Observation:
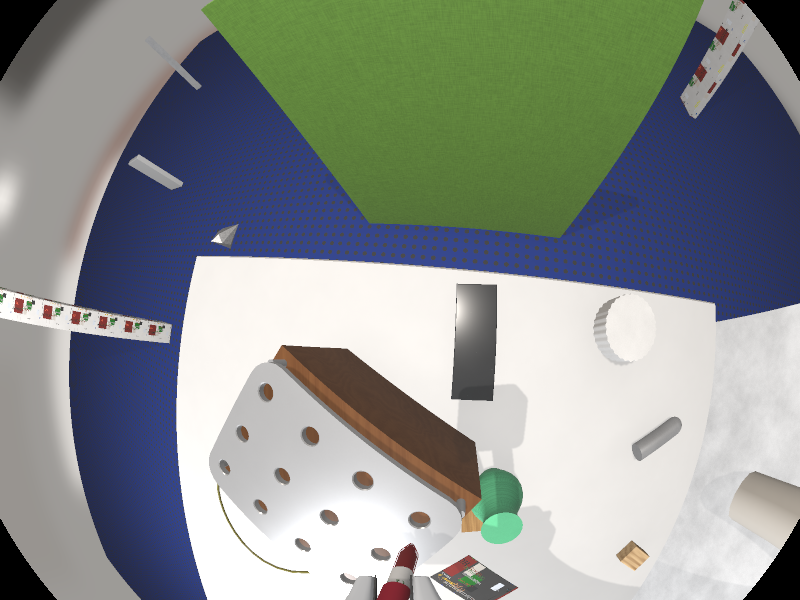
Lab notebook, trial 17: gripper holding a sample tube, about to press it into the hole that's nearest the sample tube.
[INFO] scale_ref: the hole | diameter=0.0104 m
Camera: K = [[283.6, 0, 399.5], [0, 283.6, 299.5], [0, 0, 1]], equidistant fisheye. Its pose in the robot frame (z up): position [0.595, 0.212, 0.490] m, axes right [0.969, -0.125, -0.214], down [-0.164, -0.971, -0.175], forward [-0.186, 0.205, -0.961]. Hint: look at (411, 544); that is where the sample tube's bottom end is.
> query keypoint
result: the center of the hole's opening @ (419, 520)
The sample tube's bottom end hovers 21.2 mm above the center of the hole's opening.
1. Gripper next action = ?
It's lined up and straight, so slide it straight in.

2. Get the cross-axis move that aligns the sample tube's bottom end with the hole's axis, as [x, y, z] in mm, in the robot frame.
[0.0, 0.0, 0.0]

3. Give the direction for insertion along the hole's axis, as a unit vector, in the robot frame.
[0.00, 0.00, -1.00]
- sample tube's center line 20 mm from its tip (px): (402, 573)
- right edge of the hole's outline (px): (429, 522)
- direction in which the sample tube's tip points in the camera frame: [0.21, 0.18, 0.96]
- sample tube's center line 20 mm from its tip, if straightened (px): (402, 573)
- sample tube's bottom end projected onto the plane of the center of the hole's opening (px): (419, 520)
